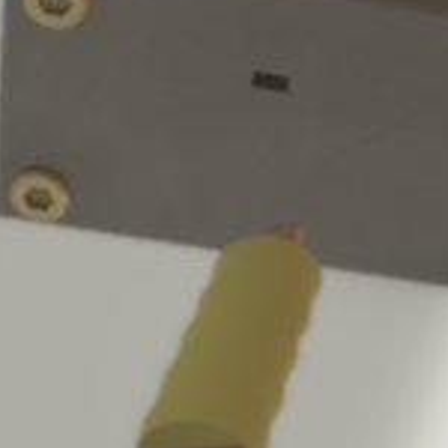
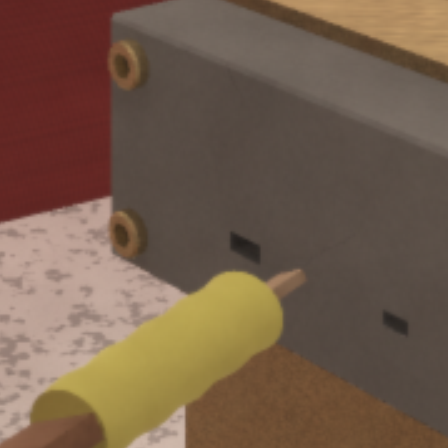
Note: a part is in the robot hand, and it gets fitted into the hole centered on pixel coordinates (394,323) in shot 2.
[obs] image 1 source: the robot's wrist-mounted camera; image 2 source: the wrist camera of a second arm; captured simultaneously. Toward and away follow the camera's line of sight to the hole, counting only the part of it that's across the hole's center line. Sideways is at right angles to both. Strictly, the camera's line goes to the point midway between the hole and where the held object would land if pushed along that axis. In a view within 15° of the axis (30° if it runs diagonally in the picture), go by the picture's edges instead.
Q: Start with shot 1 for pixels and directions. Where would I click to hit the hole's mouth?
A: [271, 82]
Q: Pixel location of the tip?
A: [286, 228]
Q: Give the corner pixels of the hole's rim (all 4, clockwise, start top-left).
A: [253, 71], [291, 77], [288, 93], [250, 86]
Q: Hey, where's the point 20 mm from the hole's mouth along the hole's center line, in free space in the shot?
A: [268, 185]
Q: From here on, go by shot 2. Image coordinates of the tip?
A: [293, 276]
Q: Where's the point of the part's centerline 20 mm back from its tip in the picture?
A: [186, 349]
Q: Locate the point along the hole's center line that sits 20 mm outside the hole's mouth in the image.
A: [272, 375]
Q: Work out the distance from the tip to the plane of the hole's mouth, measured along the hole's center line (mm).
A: 14
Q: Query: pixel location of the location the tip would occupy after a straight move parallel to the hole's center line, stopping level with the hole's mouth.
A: [377, 244]
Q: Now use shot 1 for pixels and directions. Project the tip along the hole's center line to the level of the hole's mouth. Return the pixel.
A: [286, 157]
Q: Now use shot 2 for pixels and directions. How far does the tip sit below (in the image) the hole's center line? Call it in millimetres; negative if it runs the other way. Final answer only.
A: -9
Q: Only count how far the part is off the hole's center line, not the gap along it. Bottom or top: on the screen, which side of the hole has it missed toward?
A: top
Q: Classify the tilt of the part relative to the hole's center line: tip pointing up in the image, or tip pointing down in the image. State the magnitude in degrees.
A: 9° up
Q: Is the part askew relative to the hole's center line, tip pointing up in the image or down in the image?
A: up
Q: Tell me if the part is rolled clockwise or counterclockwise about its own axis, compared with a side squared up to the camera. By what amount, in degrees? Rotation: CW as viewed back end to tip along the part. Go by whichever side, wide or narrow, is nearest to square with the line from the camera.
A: Hard to tell from this view: probably between 28° clockwise and 2° counterclockwise. A closer look or another angle would help.
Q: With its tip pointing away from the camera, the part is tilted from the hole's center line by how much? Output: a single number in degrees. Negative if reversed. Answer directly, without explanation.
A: 8
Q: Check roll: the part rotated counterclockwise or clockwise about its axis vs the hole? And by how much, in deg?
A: 27° counterclockwise
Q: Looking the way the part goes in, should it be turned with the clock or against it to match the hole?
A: With it
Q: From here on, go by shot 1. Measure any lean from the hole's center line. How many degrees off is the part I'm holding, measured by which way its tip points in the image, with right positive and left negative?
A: 11°
